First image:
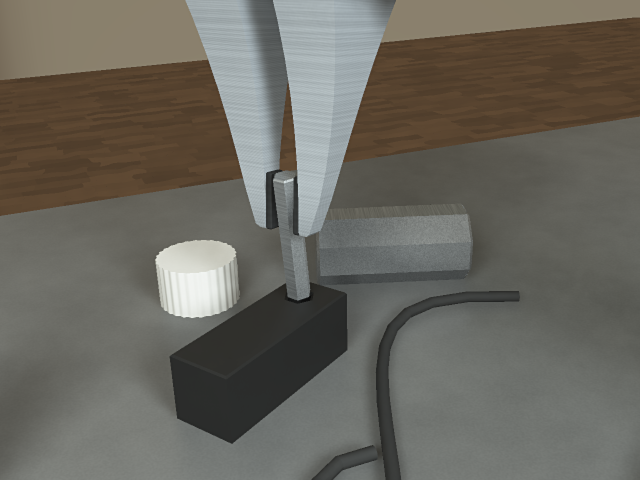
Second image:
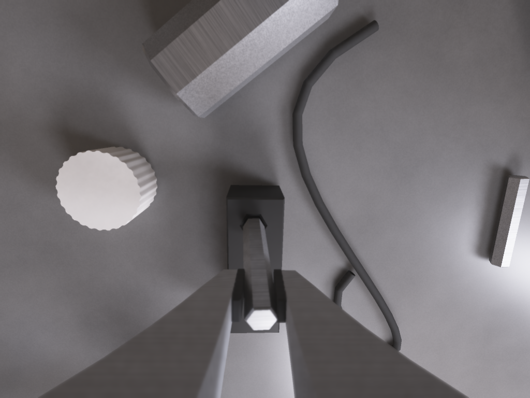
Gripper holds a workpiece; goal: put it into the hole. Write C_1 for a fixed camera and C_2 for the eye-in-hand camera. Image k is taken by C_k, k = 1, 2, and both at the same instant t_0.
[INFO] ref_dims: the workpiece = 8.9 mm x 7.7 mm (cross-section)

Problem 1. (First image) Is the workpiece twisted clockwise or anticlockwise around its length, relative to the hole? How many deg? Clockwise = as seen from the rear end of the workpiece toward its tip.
0°

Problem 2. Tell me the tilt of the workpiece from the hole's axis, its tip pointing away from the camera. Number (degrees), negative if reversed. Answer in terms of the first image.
8

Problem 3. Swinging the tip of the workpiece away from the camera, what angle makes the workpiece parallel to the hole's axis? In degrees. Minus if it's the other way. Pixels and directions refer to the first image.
-8
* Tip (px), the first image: (299, 294)
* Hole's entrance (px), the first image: (299, 296)
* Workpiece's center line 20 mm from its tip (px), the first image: (293, 247)
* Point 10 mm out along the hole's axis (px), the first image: (298, 271)
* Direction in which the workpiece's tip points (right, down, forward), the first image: [0.08, 0.84, 0.53]
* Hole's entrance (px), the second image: (253, 225)
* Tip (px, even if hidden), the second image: (253, 226)
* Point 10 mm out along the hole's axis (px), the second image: (253, 234)
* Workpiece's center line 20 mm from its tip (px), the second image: (256, 254)
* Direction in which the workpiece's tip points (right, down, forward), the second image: [-0.08, -0.40, 0.91]
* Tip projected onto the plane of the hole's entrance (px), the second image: (253, 225)
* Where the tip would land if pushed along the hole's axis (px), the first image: (299, 296)

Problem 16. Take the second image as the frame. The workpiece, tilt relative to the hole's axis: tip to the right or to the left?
Left

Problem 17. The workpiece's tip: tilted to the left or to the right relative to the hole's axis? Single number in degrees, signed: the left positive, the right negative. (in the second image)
2
